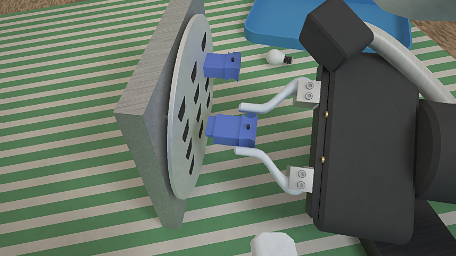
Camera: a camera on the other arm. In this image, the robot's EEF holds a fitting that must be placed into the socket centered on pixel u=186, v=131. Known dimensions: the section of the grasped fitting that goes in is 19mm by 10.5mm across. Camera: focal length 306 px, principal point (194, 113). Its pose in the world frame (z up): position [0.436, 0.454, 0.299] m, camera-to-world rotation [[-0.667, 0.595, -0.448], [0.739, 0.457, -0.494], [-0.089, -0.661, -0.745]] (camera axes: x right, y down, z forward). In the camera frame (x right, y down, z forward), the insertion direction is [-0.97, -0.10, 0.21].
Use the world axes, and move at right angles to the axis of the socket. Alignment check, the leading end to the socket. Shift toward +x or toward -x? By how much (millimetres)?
+x, 9 mm

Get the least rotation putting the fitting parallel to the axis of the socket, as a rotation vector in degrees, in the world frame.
[0, 0, 0]

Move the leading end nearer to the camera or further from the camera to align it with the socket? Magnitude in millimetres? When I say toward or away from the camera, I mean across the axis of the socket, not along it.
Unclear from this view: probably between 19 mm nearer and 4 mm nearer. A closer look or another angle would help.

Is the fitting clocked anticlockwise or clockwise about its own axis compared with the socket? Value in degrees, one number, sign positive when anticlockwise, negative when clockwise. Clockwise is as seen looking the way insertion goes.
7

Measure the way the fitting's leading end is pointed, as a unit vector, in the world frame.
[0.50, -0.87, 0.00]

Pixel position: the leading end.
(207, 127)

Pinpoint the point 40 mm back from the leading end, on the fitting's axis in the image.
(255, 133)

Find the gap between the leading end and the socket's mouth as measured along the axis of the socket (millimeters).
15 mm

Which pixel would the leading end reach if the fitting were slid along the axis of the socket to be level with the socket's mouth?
(189, 125)

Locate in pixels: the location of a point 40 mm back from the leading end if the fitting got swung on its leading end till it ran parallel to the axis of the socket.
(255, 133)
